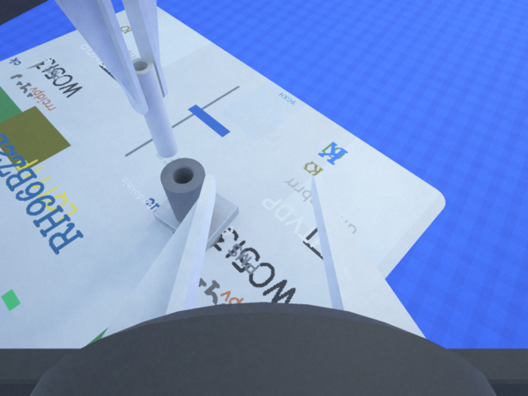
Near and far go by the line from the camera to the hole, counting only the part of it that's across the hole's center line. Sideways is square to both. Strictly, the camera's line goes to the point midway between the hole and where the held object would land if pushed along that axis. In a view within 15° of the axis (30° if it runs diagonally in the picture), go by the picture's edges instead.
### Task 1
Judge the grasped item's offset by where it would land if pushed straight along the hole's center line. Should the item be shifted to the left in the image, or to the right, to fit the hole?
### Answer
It should be shifted to the right.
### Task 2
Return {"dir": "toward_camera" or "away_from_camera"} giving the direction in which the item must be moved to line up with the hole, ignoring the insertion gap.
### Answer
{"dir": "toward_camera"}
